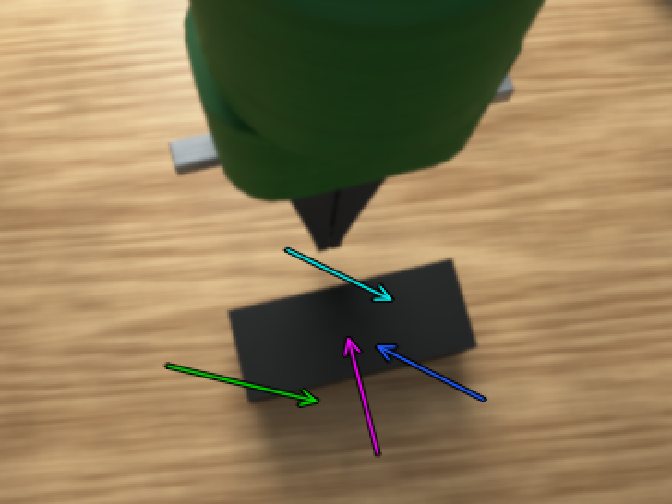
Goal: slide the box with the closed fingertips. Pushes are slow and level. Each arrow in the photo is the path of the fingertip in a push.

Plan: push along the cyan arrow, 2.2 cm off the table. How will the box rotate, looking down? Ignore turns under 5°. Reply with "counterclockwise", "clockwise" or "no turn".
clockwise
